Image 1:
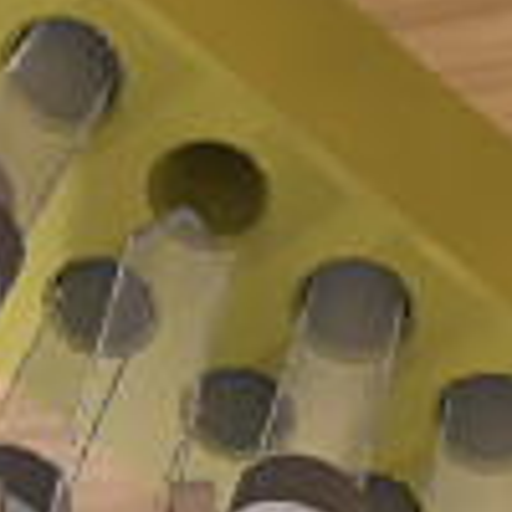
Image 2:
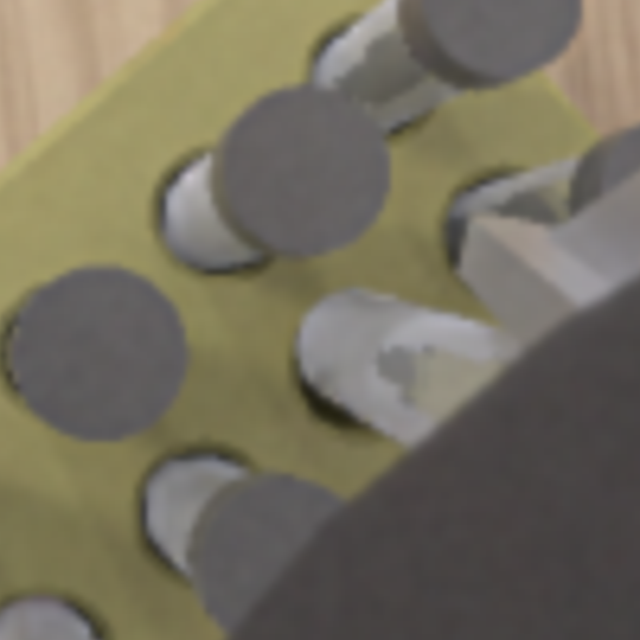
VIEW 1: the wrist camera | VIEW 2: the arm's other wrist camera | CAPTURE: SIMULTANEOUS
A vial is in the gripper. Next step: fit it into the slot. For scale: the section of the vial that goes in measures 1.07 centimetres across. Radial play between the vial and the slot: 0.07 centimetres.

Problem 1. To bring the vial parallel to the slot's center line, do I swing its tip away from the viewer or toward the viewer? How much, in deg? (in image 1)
Toward, 2.5°
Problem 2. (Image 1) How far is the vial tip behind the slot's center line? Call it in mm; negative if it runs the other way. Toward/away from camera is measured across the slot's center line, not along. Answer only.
4
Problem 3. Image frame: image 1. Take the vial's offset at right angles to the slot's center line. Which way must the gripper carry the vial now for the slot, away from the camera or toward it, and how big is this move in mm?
Toward the camera, 4 mm.
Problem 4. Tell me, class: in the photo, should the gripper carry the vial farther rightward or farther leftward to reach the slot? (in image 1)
It should carry it farther rightward.
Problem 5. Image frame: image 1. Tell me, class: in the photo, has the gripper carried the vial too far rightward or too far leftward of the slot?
It has carried it too far leftward.
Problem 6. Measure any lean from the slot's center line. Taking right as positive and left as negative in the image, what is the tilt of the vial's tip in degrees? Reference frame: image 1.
-5.3°
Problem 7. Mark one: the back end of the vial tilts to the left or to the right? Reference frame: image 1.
right
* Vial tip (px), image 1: (184, 218)
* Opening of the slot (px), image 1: (210, 195)
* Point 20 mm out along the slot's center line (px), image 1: (168, 291)
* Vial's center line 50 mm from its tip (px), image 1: (116, 499)
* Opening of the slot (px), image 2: (358, 371)
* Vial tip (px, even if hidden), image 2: (333, 336)
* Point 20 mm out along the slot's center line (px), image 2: (411, 374)
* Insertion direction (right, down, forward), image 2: [-0.11, 0.13, 0.99]
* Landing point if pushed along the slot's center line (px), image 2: (332, 336)
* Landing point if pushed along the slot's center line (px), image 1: (184, 217)
